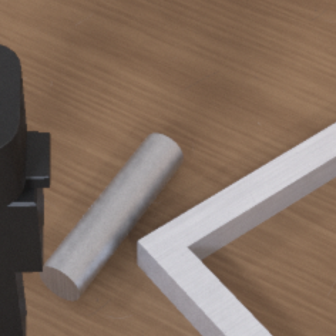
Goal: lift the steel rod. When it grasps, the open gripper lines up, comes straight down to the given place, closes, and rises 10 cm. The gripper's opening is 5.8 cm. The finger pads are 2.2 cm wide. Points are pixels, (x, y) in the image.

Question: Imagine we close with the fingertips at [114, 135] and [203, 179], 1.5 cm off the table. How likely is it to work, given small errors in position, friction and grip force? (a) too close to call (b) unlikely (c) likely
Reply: a
